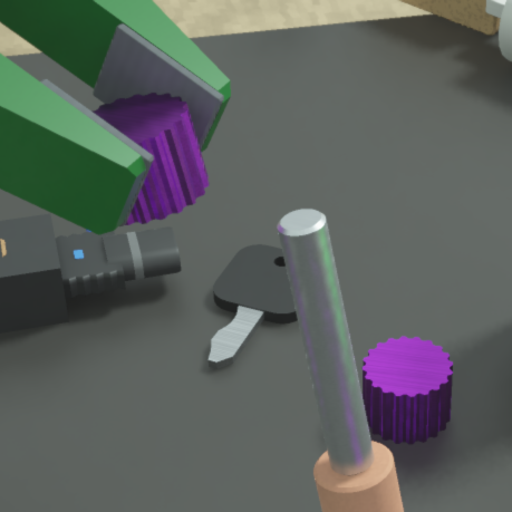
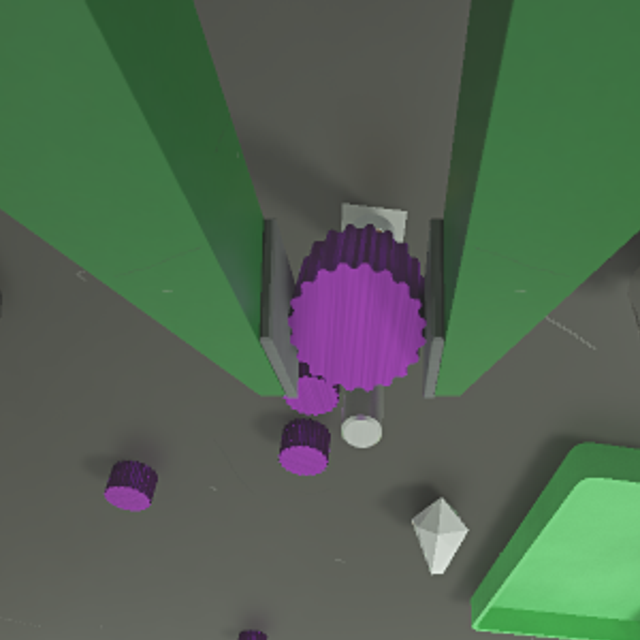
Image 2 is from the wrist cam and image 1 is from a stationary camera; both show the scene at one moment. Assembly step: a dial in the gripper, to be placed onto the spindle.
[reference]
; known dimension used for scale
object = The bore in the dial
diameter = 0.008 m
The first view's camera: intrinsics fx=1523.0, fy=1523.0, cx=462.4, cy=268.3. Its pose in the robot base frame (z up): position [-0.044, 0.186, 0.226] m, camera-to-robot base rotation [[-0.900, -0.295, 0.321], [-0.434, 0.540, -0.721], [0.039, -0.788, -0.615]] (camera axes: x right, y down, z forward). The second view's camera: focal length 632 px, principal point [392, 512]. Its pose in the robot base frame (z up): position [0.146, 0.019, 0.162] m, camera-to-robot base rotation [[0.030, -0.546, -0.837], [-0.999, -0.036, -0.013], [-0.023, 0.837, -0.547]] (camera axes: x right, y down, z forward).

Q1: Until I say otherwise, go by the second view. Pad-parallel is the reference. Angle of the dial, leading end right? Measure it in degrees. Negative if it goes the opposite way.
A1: 1
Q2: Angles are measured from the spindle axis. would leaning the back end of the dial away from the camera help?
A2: yes
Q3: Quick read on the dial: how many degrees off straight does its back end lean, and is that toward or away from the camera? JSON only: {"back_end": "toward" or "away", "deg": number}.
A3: {"back_end": "toward", "deg": 2}
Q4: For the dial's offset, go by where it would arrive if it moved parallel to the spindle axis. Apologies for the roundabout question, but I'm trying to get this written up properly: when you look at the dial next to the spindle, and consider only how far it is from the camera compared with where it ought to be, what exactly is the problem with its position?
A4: It's too close to the camera
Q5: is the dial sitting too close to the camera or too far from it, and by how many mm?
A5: too close to the camera, 28.6 mm
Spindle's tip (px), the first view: [300, 219]
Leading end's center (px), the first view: [152, 194]
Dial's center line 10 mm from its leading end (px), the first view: [134, 140]
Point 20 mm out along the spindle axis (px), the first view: [276, 103]
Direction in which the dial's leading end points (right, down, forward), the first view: [0.16, 0.83, 0.53]
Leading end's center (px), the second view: [361, 288]
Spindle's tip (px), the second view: [361, 433]
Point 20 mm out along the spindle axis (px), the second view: [357, 511]
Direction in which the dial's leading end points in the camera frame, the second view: [0.02, -0.69, 0.72]
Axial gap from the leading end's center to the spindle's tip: 0.5 mm
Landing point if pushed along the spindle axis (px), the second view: [362, 286]
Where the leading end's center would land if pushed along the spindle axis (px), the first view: [152, 197]
